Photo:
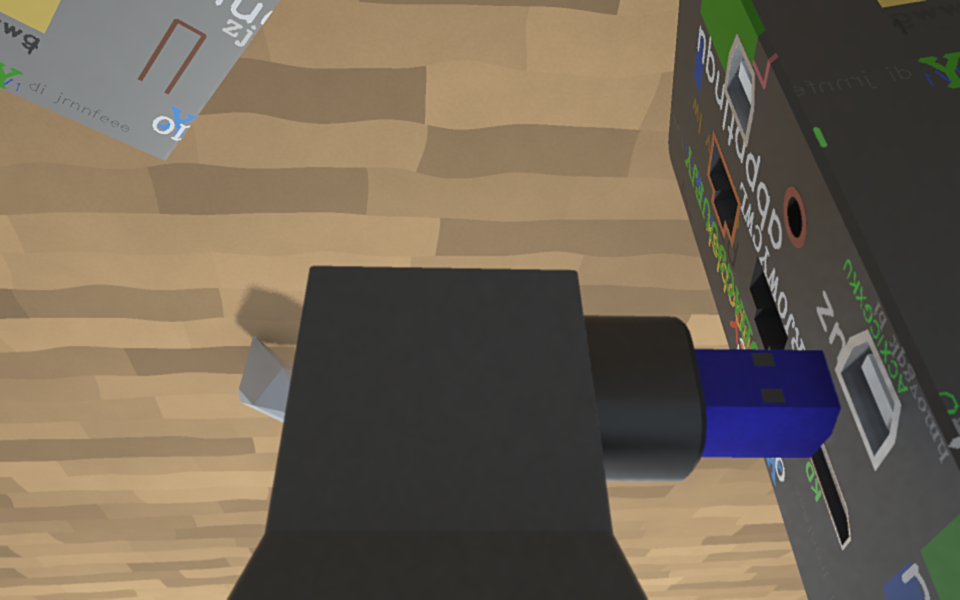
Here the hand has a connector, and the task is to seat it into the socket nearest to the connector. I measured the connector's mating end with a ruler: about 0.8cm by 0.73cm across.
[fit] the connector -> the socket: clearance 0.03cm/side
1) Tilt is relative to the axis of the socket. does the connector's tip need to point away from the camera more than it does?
no

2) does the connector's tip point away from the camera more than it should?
yes

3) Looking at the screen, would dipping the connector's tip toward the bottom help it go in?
No

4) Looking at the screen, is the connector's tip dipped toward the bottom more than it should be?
Yes

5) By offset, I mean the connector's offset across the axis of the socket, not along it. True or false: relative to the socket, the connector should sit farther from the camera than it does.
False
